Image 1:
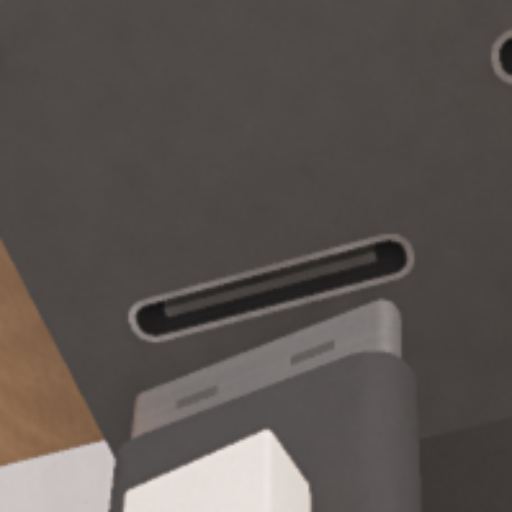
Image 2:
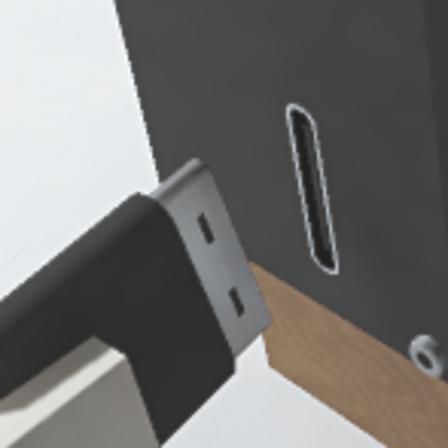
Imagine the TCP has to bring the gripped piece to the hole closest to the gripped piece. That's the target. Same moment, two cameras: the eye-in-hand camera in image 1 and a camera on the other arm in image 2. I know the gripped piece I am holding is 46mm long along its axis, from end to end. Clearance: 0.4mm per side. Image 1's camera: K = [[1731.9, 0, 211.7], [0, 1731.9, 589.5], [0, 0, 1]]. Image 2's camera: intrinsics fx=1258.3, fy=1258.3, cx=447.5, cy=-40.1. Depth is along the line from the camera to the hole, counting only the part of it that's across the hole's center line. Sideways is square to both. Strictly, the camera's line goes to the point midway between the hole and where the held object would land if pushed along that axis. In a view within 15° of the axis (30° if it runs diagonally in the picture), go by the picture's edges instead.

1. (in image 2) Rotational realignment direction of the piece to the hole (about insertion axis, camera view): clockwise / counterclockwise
clockwise
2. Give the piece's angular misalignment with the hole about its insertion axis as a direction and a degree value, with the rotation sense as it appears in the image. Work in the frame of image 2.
anticlockwise 11 deg
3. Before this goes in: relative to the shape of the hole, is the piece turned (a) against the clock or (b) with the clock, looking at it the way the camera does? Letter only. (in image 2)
a
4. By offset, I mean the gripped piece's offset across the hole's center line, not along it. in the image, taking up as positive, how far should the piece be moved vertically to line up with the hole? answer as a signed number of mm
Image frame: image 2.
-1.4 mm
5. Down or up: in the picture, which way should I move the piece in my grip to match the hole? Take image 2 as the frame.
down
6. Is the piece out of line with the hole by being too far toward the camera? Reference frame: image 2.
No
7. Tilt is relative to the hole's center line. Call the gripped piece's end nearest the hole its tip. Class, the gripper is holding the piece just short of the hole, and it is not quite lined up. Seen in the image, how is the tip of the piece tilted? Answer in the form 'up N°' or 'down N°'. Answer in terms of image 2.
up 4°
